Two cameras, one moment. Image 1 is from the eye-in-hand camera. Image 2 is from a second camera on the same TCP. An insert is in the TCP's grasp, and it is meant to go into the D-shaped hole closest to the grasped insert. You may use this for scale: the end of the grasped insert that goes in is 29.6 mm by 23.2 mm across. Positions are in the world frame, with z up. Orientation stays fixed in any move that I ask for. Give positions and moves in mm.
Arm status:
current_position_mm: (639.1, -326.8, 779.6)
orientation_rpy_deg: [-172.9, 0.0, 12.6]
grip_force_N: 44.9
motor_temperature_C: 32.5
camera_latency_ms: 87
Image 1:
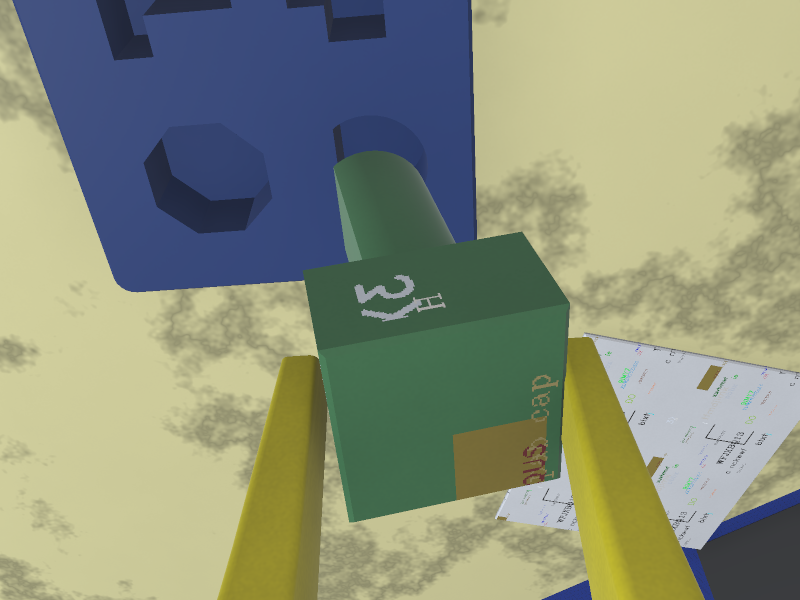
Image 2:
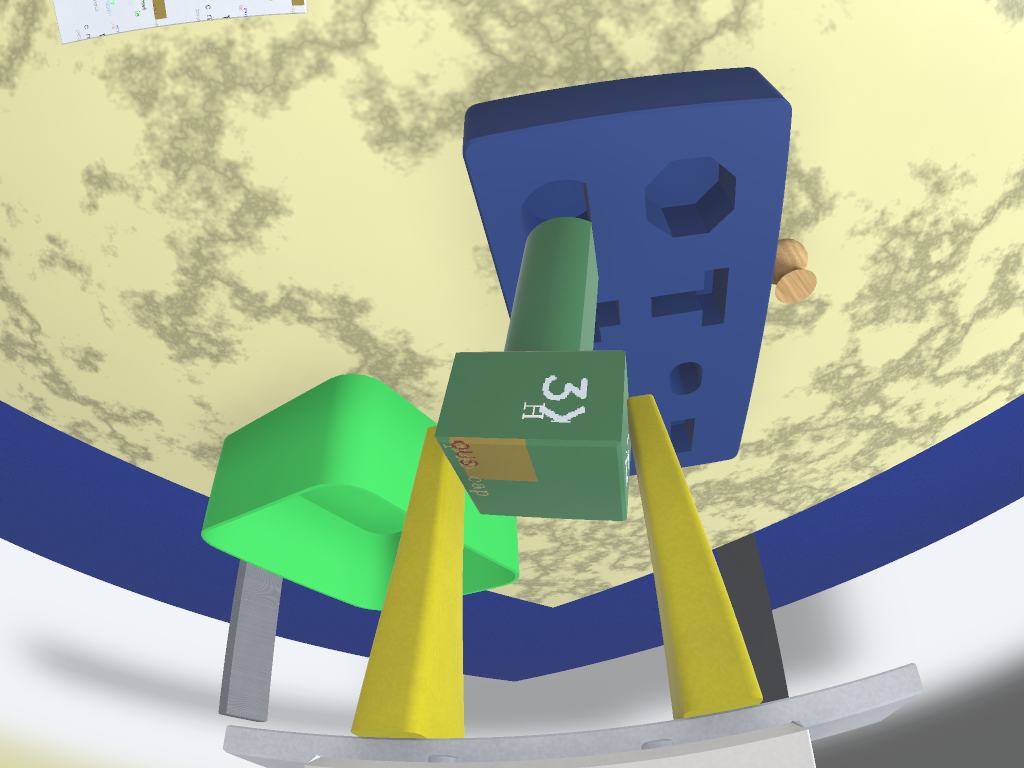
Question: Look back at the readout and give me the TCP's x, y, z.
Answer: (639.1, -326.8, 779.6)

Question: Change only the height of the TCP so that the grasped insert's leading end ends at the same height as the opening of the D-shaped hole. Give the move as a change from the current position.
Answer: (0.0, 0.0, -20.2)
